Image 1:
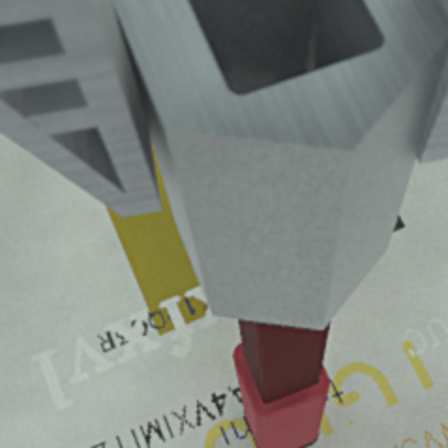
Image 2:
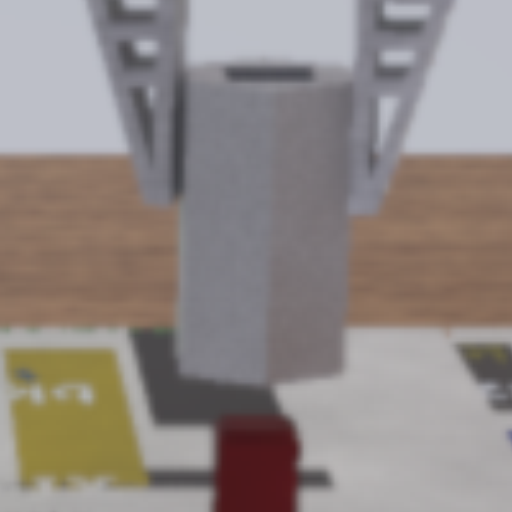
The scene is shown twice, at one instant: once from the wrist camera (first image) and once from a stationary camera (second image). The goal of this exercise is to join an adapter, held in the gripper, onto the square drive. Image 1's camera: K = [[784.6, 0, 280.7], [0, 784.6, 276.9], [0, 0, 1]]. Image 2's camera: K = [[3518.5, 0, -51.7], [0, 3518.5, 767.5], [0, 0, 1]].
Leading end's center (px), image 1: (280, 236)
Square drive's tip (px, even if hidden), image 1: (281, 263)
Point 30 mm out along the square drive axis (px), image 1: (281, 154)
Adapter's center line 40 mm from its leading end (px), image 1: (280, 38)
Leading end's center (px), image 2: (259, 364)
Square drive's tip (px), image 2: (257, 422)
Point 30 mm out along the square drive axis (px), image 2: (264, 225)
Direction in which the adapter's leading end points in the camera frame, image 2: [0.00, 0.93, 0.36]
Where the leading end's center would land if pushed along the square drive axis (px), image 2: (257, 422)
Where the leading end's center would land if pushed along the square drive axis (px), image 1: (280, 262)
